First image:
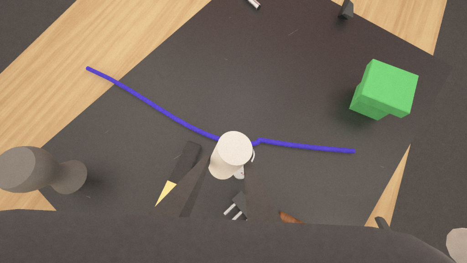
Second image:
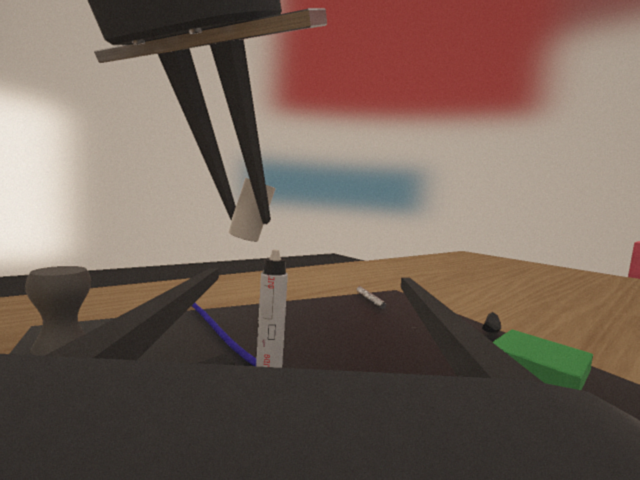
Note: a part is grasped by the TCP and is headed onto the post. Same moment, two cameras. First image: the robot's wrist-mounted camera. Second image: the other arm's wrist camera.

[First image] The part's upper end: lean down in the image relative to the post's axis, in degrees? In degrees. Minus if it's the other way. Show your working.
Lower end at (222, 165)
30 mm back along its center line: (232, 151)
If it were straight, that would be at (219, 155)
The difference has a component of 4.7 px up in the image
At about 1.69 px/mm, that's 4.7 / 1.69 = 2.8 mm
Its upper end leans asin(2.8 / 30) = 5° that way, so its lower end points down in the image
=> -5

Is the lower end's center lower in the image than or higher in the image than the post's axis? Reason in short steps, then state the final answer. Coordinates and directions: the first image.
Lower end at (222, 165), post at (244, 149)
Gap along the axis ≈ 8.6 mm
Pushed straight on, it lands at (222, 167)
Its miss has a component of 18.2 px down in the image
Scale that way ≈ 1.29 px/mm
Offset = 18.2 / 1.29 = 14.1 mm
=> lower

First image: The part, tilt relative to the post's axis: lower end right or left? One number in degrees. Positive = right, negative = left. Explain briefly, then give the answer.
Lower end at (222, 165)
30 mm back along its center line: (232, 151)
If it were straight, that would be at (219, 155)
The difference has a component of 12.6 px right
At about 1.73 px/mm, that's 12.6 / 1.73 = 7.3 mm
Its upper end leans asin(7.3 / 30) = 14° that way, so its lower end points left
=> -14

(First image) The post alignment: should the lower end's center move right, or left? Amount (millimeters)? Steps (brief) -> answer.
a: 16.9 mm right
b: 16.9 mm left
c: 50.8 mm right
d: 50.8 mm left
Lower end at (222, 165), post at (244, 149)
Gap along the axis ≈ 8.6 mm
Pushed straight on, it lands at (222, 167)
Its miss has a component of 22.2 px left
Scale that way ≈ 1.31 px/mm
Offset = 22.2 / 1.31 = 16.9 mm
=> a
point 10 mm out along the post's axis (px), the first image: (245, 145)
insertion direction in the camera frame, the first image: [0.00, 0.32, 0.95]
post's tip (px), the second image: (275, 250)
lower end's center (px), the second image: (243, 236)
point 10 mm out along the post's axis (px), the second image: (276, 235)
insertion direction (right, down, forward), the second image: [-0.07, 0.99, 0.11]
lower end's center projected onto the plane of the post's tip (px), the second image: (242, 249)

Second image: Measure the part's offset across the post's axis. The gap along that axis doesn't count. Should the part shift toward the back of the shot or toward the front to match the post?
Toward the back

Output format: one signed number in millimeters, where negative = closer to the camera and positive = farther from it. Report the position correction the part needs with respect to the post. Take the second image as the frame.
3.2
